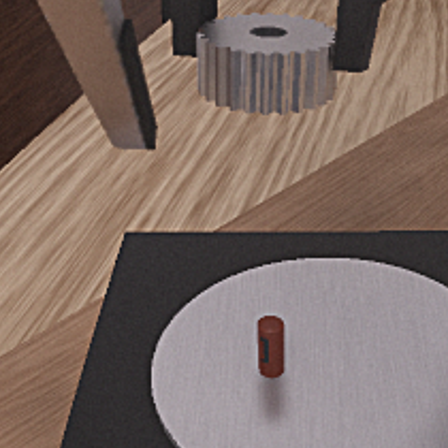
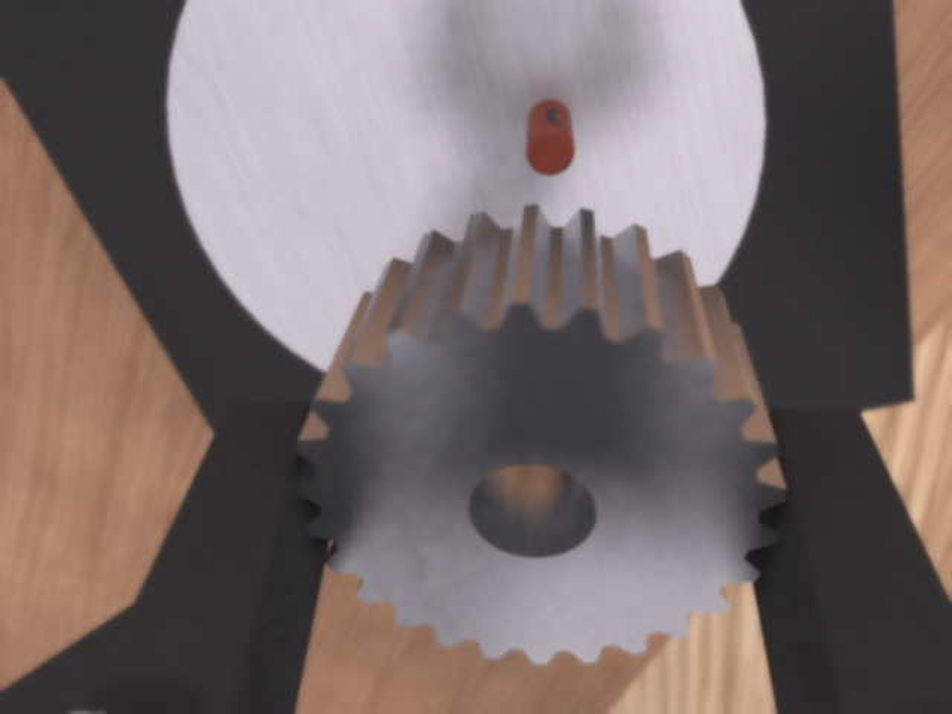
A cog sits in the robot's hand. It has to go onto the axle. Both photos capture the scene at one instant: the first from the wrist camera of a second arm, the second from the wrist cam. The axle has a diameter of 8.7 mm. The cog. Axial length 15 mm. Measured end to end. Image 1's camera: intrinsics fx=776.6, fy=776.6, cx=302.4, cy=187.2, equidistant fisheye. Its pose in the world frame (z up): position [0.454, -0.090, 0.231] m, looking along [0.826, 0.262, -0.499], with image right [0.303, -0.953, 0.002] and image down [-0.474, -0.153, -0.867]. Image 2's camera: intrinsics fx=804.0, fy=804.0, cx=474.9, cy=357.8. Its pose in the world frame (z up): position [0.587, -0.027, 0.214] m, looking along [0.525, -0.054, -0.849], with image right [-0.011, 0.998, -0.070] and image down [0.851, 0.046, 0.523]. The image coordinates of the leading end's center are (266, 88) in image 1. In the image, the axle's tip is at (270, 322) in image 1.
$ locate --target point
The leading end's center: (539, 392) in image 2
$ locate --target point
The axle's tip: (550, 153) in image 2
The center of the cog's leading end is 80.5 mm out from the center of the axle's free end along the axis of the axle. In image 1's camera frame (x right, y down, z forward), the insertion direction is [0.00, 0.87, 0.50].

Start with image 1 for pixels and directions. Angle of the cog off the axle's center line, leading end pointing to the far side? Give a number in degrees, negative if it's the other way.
-1

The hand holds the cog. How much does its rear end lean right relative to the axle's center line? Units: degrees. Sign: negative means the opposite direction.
3

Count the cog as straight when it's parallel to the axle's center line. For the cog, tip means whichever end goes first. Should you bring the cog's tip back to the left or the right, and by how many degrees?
The right, 3°

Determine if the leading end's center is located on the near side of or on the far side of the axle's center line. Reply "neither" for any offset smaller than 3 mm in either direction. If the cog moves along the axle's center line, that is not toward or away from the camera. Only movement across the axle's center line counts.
near side

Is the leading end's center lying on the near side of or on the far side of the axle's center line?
near side
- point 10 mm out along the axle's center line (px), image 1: (269, 297)
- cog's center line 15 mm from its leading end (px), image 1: (268, 32)
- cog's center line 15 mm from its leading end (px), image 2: (532, 512)
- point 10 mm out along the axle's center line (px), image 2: (550, 171)
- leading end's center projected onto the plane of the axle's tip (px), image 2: (540, 133)
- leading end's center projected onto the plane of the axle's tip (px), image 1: (272, 330)
